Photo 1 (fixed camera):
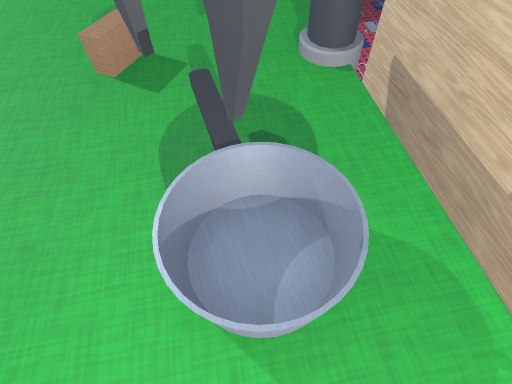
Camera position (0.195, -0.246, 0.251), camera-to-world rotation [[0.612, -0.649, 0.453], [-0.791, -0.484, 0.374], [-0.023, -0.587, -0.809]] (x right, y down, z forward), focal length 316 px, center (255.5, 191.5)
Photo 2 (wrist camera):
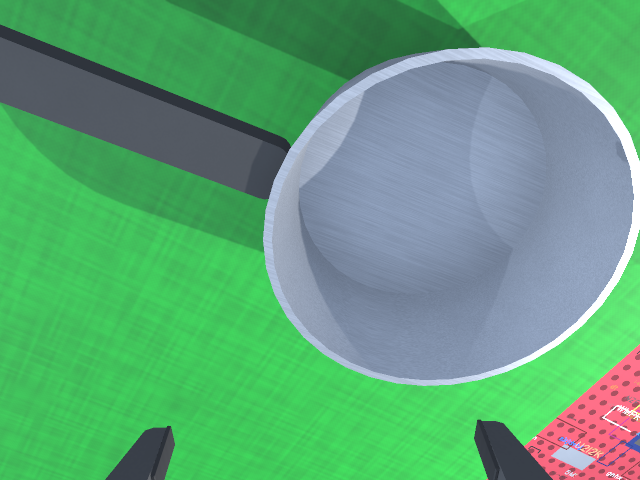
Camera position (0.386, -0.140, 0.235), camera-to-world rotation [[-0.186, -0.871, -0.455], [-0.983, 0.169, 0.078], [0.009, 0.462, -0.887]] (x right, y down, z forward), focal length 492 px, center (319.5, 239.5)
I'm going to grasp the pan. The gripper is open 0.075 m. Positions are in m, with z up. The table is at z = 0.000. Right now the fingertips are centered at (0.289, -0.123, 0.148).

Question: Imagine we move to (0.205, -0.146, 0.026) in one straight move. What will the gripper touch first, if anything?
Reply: The pan

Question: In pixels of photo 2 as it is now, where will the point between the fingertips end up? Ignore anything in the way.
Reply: (390, 350)

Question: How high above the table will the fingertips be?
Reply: 0.026 m

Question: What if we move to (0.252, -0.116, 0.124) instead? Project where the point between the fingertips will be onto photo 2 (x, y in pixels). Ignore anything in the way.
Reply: (322, 451)

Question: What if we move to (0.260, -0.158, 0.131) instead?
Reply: (456, 436)

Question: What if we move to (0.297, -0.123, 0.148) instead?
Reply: (317, 407)

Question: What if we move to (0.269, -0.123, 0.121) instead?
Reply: (334, 406)

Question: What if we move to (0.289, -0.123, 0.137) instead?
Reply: (323, 398)

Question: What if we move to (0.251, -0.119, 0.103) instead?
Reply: (328, 404)

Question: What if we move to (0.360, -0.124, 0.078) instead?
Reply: (281, 89)
